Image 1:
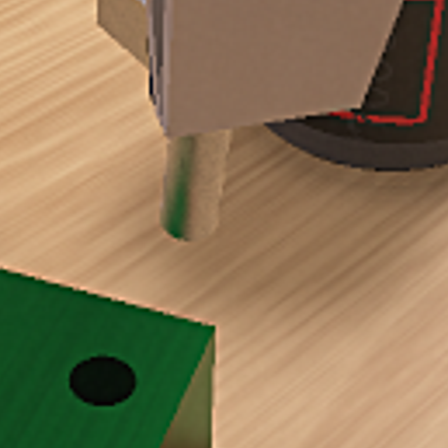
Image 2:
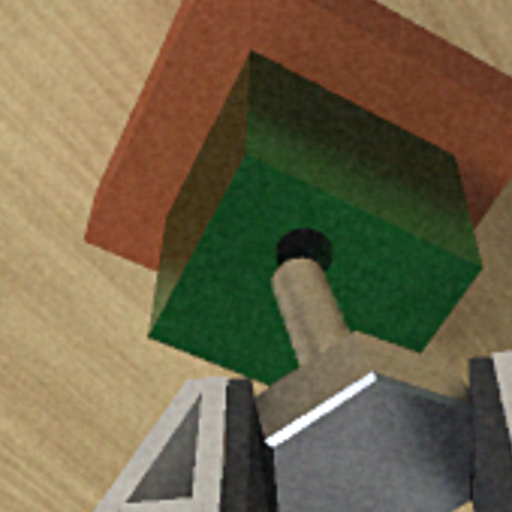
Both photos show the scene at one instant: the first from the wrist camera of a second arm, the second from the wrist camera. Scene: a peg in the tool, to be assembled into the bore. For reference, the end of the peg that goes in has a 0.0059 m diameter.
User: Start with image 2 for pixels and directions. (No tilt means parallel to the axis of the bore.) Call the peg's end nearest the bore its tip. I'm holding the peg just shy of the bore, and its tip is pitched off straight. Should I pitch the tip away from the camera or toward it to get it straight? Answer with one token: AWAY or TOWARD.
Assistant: TOWARD
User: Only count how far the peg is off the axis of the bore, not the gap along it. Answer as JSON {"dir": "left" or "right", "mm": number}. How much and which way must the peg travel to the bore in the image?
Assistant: {"dir": "right", "mm": 1}
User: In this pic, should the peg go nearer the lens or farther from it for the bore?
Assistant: Farther
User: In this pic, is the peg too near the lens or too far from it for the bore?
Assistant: Too near
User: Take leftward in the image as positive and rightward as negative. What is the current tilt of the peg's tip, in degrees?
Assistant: 11°
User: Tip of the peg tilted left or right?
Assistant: Left
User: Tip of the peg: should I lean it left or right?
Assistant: Right.
